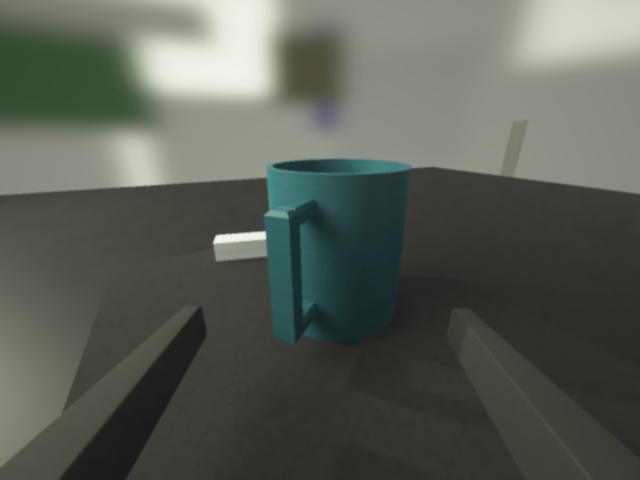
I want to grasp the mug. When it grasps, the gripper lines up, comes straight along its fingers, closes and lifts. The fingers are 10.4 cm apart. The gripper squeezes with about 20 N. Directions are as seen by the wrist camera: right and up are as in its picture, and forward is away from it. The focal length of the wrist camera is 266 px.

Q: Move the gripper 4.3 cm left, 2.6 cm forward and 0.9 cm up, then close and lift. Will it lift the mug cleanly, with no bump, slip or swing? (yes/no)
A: yes
